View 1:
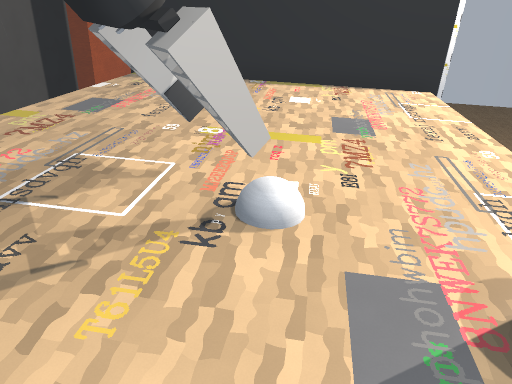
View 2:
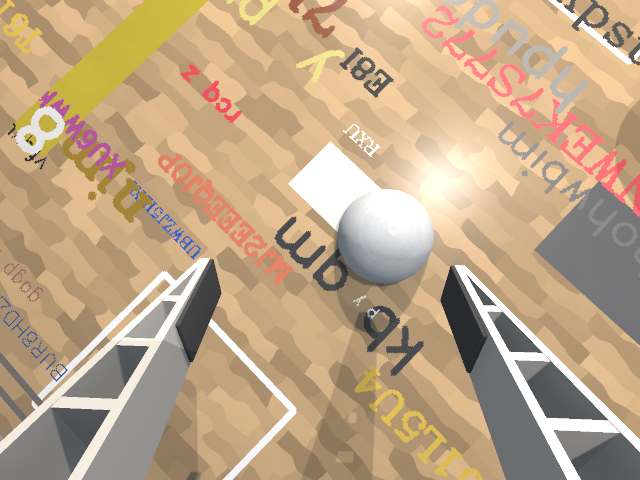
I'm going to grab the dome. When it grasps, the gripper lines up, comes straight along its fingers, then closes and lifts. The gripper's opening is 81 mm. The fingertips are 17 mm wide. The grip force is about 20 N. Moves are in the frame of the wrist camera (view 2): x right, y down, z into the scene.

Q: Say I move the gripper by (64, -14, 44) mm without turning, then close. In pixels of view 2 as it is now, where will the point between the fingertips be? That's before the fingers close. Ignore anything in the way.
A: (457, 241)

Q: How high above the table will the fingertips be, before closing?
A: 12 mm

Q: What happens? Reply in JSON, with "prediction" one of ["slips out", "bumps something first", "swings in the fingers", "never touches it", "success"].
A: {"prediction": "bumps something first"}
